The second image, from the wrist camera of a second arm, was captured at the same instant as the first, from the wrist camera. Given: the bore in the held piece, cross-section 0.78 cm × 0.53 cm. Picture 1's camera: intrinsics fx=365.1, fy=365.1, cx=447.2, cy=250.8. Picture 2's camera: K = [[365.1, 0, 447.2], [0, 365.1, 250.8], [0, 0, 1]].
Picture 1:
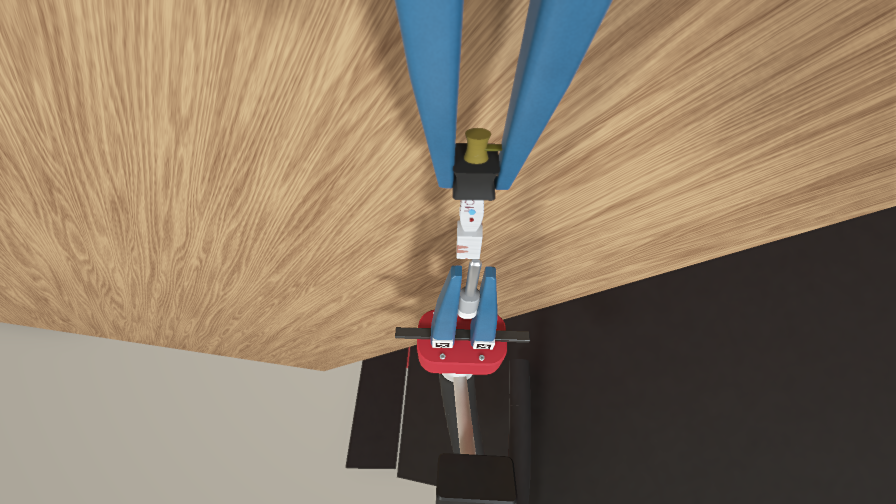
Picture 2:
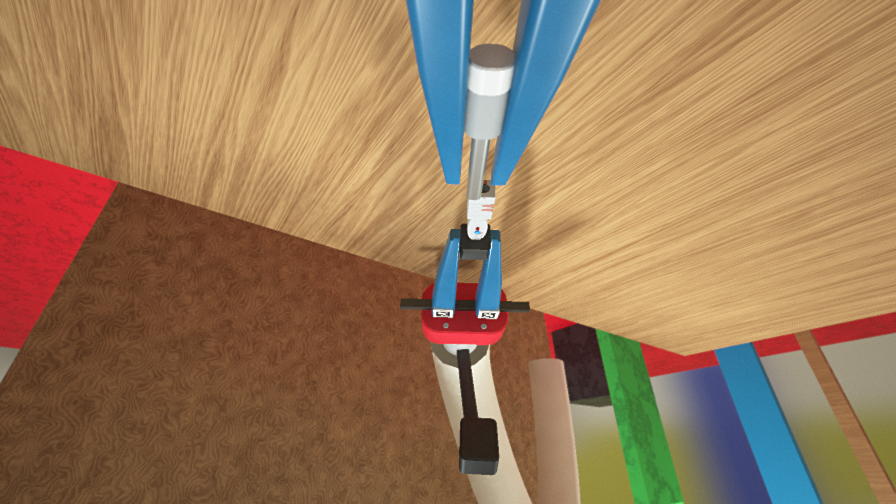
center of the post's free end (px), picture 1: (475, 261)
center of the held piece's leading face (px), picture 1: (467, 251)
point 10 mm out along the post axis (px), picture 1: (477, 252)
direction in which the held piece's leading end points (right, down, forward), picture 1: [0.00, 0.56, 0.83]
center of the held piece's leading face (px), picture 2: (482, 188)
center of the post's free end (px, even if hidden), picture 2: (473, 197)
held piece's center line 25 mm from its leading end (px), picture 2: (478, 213)
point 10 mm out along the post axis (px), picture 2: (471, 208)
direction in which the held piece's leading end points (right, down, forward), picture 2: [-0.01, -0.41, -0.91]
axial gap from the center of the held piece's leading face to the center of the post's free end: 0.5 mm
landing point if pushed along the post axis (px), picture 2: (482, 187)
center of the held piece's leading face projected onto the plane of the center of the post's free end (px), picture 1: (467, 251)
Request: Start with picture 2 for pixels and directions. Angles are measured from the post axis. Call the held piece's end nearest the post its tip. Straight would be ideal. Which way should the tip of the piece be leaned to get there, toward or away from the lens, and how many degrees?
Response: Away from the lens, 3°
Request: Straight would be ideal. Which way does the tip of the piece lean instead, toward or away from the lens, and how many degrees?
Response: Toward the lens, 3°
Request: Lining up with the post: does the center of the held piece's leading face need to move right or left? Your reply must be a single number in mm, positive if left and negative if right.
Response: 3.7
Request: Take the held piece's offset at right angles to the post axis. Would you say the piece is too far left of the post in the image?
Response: No
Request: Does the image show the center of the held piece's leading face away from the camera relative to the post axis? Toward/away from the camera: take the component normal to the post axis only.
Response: yes
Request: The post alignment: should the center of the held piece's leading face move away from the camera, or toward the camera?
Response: toward
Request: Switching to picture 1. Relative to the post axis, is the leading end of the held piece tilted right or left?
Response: right
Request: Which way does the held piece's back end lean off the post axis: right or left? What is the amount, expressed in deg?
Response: 2 deg left
